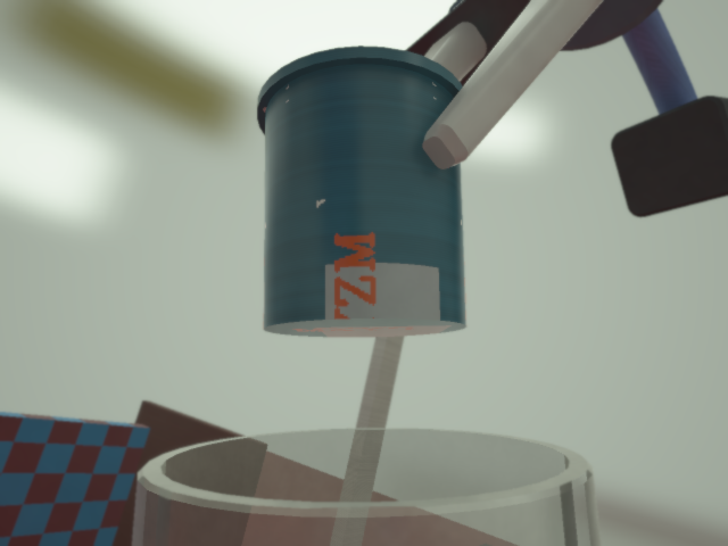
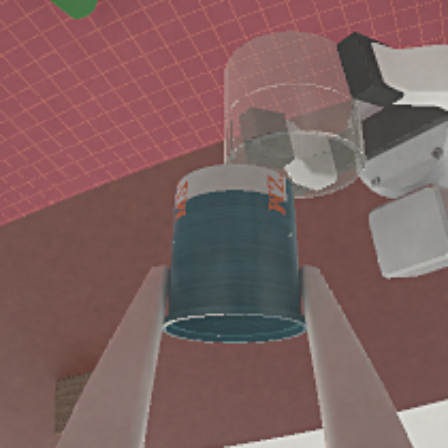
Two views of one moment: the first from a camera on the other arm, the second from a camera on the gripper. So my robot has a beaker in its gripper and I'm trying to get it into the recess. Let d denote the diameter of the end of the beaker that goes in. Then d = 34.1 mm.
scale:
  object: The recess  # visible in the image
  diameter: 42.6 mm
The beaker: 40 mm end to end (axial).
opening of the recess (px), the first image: x=365, y=451
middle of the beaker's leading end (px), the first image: x=365, y=329
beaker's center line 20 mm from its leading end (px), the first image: x=363, y=218
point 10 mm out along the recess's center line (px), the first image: x=364, y=361
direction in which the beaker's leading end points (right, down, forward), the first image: [0.01, 0.98, -0.21]
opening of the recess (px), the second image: x=295, y=168
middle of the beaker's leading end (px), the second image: x=234, y=192
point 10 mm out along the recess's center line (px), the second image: x=296, y=196
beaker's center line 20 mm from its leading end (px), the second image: x=234, y=257
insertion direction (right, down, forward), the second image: [0.00, -0.96, 0.29]
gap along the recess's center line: 15.9 mm
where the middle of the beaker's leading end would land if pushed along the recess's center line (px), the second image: x=234, y=145
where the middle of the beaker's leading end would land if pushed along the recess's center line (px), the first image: x=366, y=426
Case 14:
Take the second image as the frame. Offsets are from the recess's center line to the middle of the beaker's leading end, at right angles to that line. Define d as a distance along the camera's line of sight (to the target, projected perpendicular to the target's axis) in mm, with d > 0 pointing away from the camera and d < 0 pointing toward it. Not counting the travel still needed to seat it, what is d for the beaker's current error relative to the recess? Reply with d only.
-15.8
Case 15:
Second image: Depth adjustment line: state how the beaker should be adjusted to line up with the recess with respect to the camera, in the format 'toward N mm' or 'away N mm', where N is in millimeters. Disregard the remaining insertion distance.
away 15.8 mm
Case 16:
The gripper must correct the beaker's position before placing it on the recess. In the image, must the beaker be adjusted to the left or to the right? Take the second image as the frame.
To the right
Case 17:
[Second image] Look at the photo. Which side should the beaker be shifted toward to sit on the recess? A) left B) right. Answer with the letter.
B
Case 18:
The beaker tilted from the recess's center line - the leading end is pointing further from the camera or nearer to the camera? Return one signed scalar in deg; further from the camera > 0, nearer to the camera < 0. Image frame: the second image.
0
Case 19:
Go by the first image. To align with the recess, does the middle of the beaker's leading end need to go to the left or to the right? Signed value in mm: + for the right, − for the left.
-0.2
